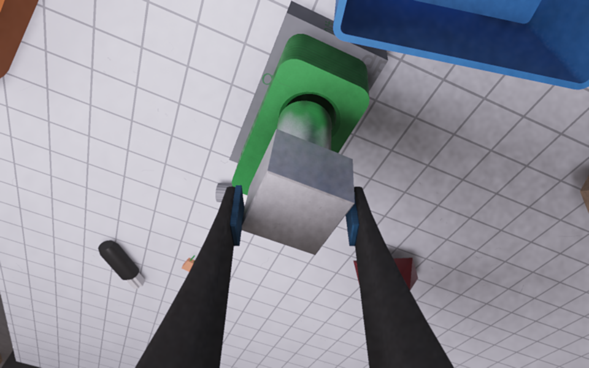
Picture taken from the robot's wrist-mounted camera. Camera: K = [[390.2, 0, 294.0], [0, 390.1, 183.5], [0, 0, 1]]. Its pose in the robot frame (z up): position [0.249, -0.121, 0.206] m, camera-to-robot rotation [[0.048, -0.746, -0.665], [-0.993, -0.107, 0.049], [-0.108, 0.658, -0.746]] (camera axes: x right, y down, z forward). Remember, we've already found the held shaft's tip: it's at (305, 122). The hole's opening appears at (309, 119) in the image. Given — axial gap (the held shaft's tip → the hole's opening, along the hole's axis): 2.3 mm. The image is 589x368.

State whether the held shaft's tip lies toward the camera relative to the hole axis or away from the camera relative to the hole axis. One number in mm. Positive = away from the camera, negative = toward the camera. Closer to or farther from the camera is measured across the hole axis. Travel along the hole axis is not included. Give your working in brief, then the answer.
Leading end at (305, 122), hole at (309, 119)
Gap along the axis ≈ 2.3 mm
Pushed straight in, it lands at (305, 119)
Its miss has a component of 0.5 px away from the camera
Scale that way ≈ 1.86 px/mm
Offset = 0.5 / 1.86 = 0.3 mm
Answer: 0.3
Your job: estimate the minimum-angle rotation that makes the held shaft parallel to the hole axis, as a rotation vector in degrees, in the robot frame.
[-1, 0, 0]
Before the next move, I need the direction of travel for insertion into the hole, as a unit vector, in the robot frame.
[0.00, 0.00, -1.00]
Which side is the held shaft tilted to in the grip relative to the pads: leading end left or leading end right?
Right
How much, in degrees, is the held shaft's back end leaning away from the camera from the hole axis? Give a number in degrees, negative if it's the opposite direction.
0
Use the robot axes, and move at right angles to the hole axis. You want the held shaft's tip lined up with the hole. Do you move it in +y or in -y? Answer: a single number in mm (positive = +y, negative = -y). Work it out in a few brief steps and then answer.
Move right ≈ 1.8 mm, along [-0.06, -1.00, 0.00]
Move away from the camera ≈ -0.3 mm, along [-1.00, 0.06, 0.00]
y: 1.8 × -1.0 + -0.3 × 0.06 = -1.8 mm
Answer: -1.8
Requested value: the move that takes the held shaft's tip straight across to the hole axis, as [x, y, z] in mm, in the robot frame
[0.2, -1.8, 0.0]
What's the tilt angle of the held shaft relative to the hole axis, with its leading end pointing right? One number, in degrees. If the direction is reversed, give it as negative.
-1
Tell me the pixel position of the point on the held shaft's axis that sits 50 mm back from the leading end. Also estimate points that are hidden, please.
(296, 197)
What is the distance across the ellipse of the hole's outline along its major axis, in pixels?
53 px
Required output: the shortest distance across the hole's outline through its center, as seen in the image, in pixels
45 px
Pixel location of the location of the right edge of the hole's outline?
(335, 123)
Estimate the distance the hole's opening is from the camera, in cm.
18.2 cm
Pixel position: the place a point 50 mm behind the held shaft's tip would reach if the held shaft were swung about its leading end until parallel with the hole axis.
(293, 197)
